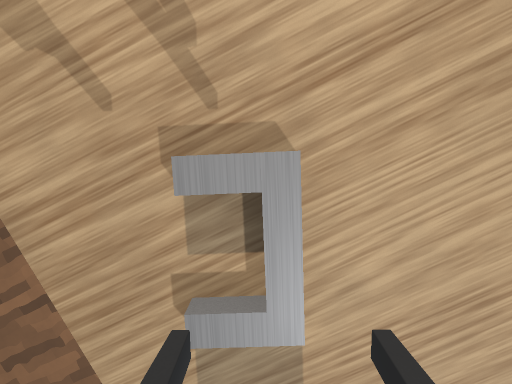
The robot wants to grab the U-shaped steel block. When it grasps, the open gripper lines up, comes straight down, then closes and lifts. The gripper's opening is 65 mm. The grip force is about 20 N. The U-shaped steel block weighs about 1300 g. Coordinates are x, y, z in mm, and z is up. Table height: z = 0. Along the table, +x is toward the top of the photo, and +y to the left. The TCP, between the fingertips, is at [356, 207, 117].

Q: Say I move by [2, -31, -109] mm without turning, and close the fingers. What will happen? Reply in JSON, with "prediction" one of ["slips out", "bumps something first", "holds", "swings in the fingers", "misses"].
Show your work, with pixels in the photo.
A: Open fingertips: [267, 245] and [356, 244]
Their height above the table: 8 mm
Way in: a finger hits the U-shaped steel block at [264, 260].
Answer: {"prediction": "bumps something first"}
